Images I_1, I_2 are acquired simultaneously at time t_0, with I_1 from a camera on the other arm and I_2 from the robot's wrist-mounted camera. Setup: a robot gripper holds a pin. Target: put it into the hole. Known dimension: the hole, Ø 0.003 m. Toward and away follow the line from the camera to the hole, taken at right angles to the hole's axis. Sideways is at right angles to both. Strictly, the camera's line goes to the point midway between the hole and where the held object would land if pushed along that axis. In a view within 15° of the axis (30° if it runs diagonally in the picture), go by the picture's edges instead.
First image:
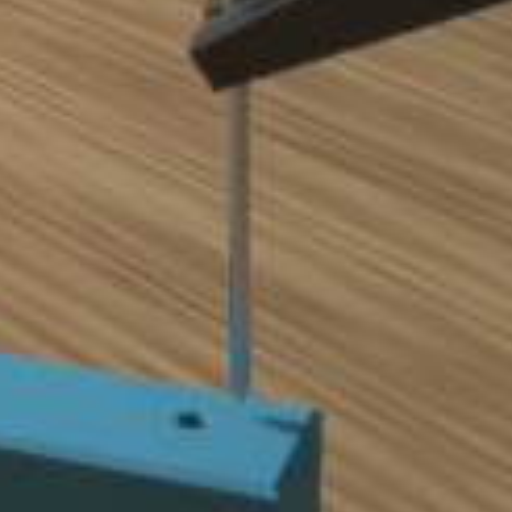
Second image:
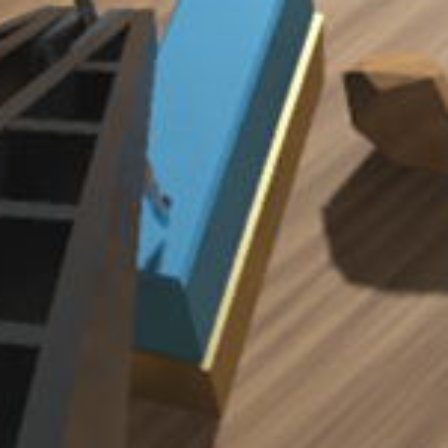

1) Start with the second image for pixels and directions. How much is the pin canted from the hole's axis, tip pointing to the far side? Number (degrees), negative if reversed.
-3
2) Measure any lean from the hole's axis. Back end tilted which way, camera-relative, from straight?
Away from the camera.
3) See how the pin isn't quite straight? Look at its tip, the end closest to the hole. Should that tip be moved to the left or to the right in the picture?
Left
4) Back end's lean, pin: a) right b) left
b
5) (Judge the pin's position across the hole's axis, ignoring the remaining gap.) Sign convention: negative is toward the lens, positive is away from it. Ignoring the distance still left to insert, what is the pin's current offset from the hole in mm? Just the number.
-4.8
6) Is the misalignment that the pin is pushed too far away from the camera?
No
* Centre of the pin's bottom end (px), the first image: (240, 405)
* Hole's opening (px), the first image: (192, 420)
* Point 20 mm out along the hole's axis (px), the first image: (195, 237)
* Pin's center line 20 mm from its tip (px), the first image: (238, 231)
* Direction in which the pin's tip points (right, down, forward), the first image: [0.05, 0.88, 0.48]
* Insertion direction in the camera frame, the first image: [0.01, 0.91, 0.41]
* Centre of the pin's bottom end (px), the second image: (166, 228)
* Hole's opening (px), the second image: (159, 204)
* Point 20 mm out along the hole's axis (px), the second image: (139, 121)
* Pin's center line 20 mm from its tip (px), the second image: (134, 143)
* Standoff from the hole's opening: 1.1 mm
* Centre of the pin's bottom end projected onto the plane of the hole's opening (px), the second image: (167, 232)
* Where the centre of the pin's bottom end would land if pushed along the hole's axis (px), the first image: (240, 415)
